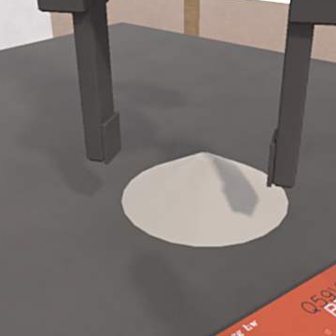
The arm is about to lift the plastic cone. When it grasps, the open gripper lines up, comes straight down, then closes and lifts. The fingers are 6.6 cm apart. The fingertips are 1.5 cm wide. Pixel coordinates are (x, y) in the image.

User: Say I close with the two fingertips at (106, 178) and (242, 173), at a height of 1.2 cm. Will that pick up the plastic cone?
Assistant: No
